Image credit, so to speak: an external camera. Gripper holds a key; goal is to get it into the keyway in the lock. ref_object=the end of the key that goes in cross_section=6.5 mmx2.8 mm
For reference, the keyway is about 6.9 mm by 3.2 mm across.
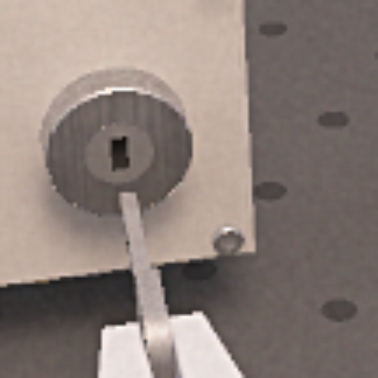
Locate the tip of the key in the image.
[127, 197]
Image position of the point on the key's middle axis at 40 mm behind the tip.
[153, 333]
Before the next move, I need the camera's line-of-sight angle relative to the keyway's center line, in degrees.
33 degrees
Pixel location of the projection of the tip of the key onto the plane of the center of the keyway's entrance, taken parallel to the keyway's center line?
[120, 162]
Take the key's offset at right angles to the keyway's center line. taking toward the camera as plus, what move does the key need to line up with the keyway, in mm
+1.9 mm
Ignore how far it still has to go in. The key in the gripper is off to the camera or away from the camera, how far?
Away from the camera, 1.9 mm.
